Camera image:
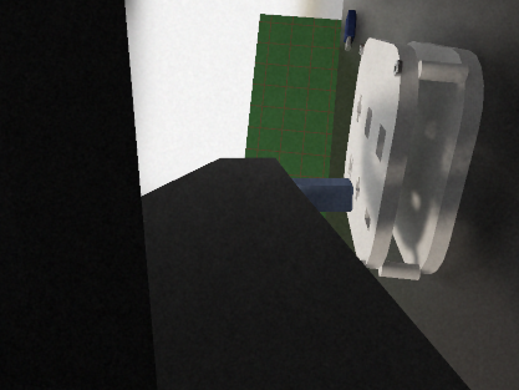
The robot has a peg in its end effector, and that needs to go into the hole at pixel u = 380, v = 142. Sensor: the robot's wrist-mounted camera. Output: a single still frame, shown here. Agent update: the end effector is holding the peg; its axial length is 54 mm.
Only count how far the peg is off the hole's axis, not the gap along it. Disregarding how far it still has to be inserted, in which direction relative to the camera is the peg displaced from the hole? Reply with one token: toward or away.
away
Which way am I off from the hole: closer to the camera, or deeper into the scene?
Deeper into the scene.
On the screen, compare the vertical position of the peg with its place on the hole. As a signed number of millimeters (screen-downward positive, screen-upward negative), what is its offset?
+17.1 mm
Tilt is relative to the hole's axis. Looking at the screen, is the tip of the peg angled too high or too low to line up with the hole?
Too high
